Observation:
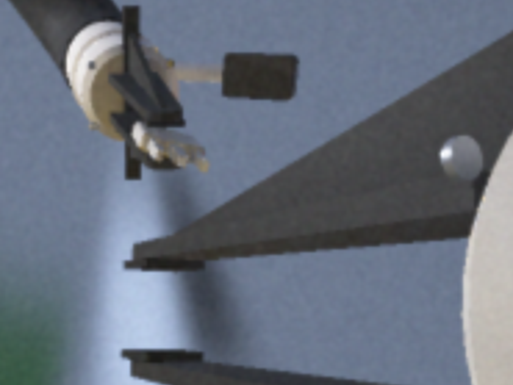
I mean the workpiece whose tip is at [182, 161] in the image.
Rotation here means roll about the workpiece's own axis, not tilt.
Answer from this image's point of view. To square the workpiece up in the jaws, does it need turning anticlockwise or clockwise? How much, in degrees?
17° anticlockwise
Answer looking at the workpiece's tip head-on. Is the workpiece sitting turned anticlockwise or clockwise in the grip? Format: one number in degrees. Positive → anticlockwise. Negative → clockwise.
-17
